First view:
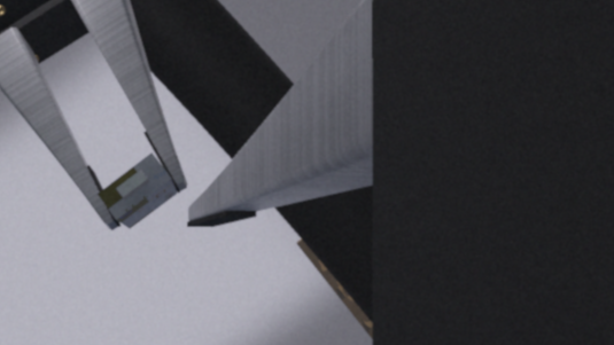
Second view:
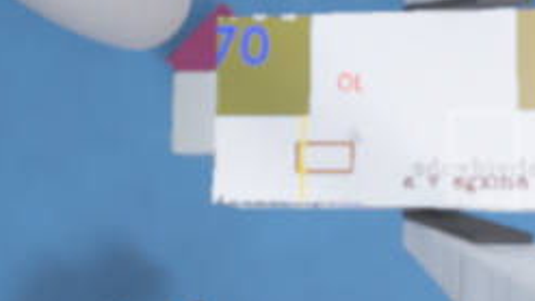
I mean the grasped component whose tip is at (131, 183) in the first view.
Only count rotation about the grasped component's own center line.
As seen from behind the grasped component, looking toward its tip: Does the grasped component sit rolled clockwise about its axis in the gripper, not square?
Yes
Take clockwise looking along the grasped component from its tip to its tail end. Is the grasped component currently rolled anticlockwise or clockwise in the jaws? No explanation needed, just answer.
Anticlockwise
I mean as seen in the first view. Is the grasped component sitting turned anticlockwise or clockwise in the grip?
Anticlockwise
